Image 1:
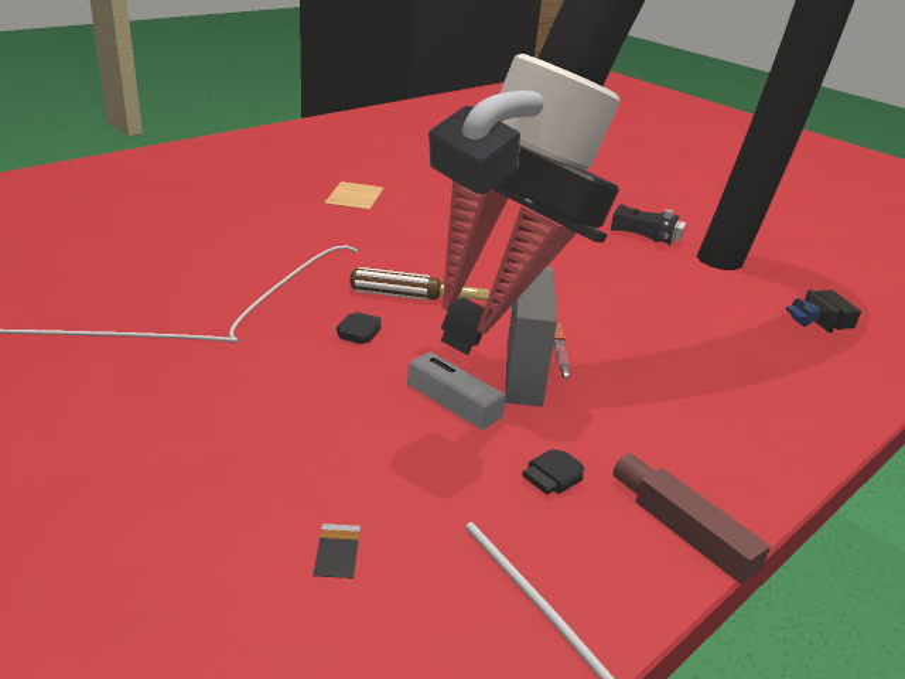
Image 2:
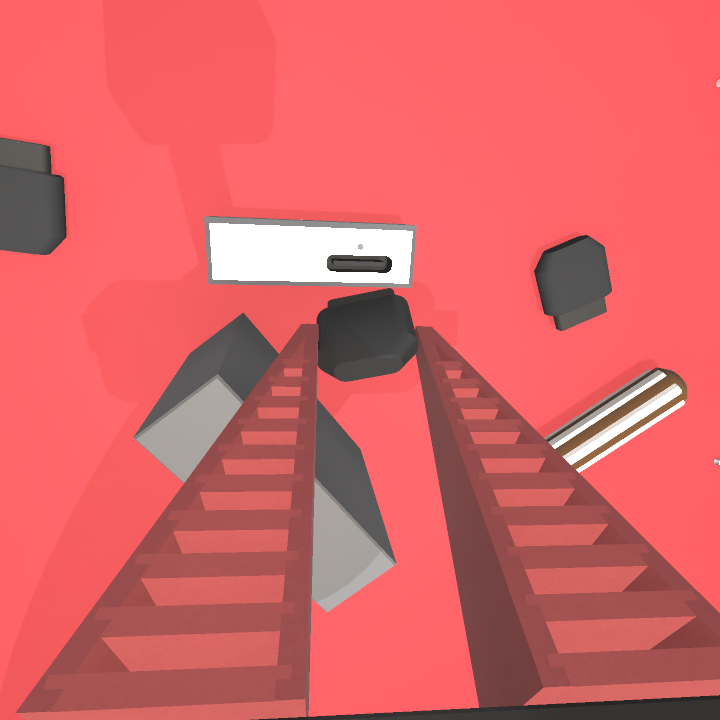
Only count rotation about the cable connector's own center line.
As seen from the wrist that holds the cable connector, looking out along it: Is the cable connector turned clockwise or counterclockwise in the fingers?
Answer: Counterclockwise
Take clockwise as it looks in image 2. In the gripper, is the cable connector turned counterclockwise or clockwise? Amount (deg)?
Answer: Counterclockwise, 15°
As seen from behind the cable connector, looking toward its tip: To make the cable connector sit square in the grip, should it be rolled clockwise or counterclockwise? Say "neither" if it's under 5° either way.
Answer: Clockwise
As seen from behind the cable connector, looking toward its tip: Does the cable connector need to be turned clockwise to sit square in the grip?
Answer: Yes
